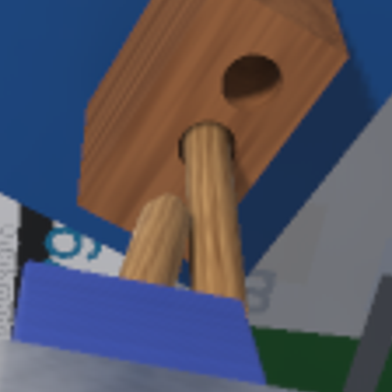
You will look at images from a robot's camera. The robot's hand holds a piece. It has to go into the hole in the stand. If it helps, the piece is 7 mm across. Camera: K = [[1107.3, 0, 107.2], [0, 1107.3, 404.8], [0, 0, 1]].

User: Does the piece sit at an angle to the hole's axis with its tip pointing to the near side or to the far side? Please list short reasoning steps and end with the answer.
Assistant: Tip at (168, 210)
20 mm back along its center line: (149, 272)
If it were straight, that would be at (170, 294)
The difference has a component of 22.2 px to the near side
At about 6.72 px/mm, that's 22.2 / 6.72 = 3.3 mm
Its rear end leans asin(3.3 / 20) = 9° that way, so its tip points to the far side
Answer: Far side
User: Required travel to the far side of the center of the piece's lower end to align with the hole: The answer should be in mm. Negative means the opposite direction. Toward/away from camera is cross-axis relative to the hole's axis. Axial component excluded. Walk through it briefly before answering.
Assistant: Tip at (168, 210), hole at (252, 83)
Gap along the axis ≈ 21.1 mm
Pushed straight in, it lands at (166, 137)
Its miss has a component of 43.7 px to the far side
Scale that way ≈ 6.2 px/mm
Offset = 43.7 / 6.2 = 7.0 mm
Answer: -7.0
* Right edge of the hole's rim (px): (282, 80)
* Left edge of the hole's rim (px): (221, 87)
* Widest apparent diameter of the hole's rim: 62 px
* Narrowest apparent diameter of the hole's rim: 56 px
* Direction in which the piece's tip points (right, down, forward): [0.16, -0.53, 0.83]
